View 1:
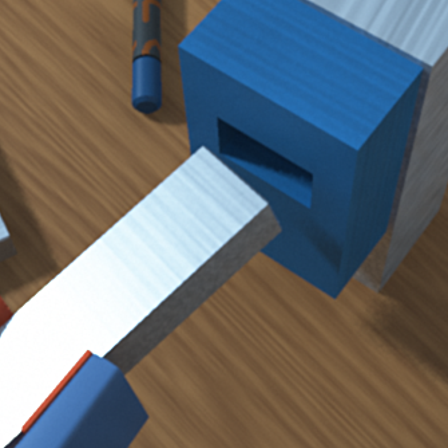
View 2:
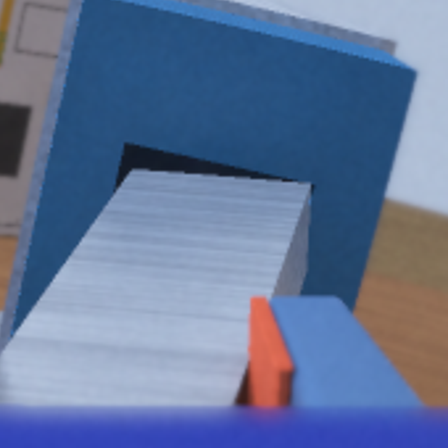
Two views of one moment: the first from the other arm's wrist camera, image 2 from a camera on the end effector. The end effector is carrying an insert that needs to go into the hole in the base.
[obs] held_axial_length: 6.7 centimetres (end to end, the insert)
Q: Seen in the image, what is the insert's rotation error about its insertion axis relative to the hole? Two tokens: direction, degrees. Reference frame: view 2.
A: anticlockwise 12

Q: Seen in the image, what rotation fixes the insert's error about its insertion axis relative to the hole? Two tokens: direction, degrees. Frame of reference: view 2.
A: clockwise 12

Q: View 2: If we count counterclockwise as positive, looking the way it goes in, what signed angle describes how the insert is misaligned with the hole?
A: 12°

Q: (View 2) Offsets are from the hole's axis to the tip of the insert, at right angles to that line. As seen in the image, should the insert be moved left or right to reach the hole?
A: Left

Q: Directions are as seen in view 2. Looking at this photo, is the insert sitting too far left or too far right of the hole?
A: It's sitting too far right.

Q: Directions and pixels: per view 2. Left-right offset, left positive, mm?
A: -0.8 mm

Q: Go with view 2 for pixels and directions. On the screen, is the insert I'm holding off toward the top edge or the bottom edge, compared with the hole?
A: top

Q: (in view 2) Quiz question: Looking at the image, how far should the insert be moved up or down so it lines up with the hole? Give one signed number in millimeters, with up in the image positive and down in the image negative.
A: -1.3 mm

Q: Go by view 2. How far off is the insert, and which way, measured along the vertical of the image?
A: 1.3 mm toward the top

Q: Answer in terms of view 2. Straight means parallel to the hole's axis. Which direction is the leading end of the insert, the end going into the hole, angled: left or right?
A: right

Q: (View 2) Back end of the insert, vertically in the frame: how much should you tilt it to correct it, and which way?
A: 8°, up

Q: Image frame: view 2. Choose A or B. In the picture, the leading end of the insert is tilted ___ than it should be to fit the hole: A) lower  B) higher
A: B
